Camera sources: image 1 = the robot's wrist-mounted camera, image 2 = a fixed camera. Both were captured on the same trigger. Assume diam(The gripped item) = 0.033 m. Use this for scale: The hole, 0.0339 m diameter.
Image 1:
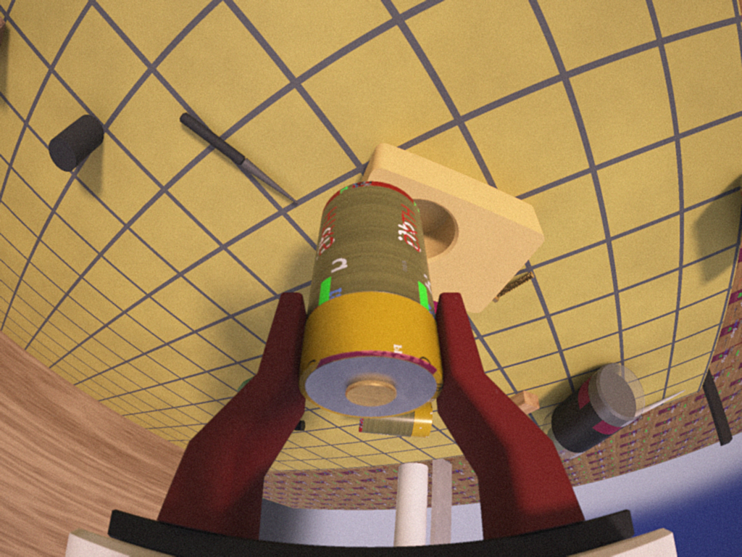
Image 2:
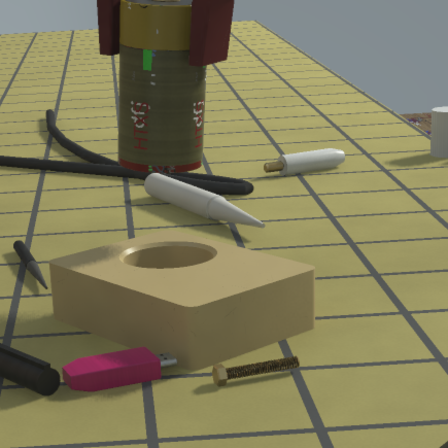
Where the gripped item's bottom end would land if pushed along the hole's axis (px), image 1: x=377, y=179

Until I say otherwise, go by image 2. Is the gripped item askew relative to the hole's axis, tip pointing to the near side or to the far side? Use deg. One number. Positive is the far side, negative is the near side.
+2

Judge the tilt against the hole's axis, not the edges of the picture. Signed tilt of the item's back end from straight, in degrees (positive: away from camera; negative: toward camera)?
-2°
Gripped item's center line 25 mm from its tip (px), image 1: x=370, y=276

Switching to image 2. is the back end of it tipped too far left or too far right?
right
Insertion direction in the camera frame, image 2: [0.05, 0.93, 0.37]
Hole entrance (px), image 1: x=416, y=233
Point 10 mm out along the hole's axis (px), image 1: x=416, y=249
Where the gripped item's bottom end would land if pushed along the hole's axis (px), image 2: x=163, y=232
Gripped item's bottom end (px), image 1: x=370, y=222
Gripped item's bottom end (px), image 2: x=160, y=163

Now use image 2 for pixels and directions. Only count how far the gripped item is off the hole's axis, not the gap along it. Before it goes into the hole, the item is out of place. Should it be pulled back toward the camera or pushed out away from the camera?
Pulled back

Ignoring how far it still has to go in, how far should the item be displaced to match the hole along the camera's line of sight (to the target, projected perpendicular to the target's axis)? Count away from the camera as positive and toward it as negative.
-31.7 mm
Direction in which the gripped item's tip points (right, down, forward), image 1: [0.00, -0.72, 0.69]
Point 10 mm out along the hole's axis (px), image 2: x=166, y=228
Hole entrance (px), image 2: x=168, y=254
